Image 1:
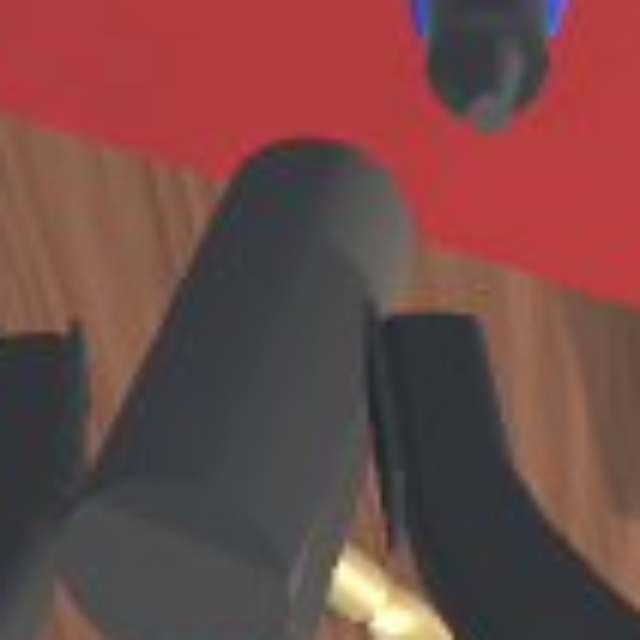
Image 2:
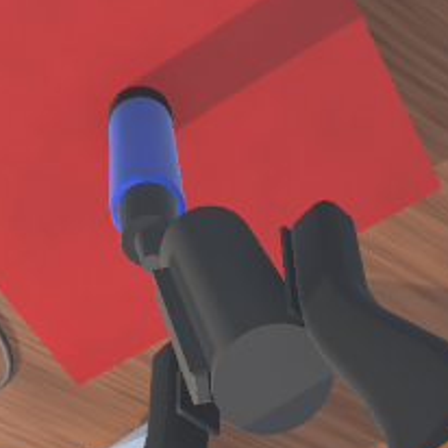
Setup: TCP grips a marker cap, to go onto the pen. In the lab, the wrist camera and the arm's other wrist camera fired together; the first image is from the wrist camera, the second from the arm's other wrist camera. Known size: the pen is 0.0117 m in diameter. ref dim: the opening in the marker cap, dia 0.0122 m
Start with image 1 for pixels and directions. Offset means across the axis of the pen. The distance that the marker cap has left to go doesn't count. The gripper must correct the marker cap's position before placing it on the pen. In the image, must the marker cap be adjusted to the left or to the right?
To the right
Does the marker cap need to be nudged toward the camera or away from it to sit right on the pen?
Toward it
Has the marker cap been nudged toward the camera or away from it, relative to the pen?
Away from it
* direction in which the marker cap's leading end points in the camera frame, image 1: [0.24, -0.64, 0.73]
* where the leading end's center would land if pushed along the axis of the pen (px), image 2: (199, 206)
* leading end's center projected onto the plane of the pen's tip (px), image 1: (327, 120)
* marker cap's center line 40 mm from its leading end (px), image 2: (265, 365)
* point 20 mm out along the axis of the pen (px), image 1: (490, 238)
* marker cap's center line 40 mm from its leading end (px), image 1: (189, 536)
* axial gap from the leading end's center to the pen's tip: 16.7 mm
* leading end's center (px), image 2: (207, 251)
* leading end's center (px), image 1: (316, 222)
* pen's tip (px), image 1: (488, 113)
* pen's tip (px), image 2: (152, 263)
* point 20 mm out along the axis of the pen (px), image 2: (157, 322)
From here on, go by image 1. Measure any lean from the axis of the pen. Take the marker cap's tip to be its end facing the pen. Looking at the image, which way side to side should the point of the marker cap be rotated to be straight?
Left
